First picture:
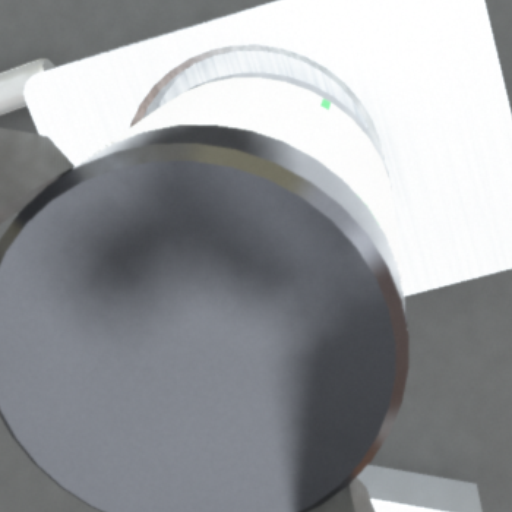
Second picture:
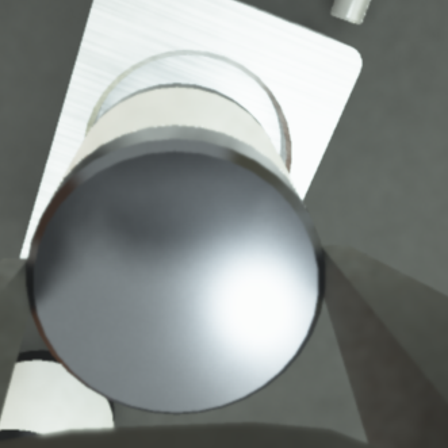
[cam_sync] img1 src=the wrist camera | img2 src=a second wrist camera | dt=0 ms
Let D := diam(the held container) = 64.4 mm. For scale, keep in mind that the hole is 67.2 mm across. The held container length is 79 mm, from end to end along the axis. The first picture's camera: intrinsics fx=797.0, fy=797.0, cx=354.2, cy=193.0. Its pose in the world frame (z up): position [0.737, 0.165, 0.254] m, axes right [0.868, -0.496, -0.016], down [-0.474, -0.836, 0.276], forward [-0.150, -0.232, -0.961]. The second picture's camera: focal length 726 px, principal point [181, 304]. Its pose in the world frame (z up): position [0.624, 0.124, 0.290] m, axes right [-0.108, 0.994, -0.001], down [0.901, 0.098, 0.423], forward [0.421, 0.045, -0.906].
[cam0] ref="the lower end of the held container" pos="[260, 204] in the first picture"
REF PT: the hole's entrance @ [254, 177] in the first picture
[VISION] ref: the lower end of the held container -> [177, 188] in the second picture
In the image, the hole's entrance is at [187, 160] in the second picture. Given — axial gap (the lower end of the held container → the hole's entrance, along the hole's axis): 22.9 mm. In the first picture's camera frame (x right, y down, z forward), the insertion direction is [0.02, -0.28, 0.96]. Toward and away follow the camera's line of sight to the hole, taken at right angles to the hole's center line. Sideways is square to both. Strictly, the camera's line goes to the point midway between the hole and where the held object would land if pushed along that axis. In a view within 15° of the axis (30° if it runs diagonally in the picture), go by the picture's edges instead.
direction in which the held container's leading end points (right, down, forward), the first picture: [0.02, -0.28, 0.96]
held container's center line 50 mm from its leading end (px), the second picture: [176, 244]
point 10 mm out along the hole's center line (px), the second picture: [187, 167]
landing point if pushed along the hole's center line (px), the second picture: [177, 169]
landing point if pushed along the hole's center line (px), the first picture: [271, 179]
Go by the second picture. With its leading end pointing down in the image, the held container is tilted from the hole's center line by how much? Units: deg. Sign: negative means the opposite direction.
0
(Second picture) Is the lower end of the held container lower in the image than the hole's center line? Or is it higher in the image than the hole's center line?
lower
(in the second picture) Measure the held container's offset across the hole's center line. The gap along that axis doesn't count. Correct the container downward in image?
No
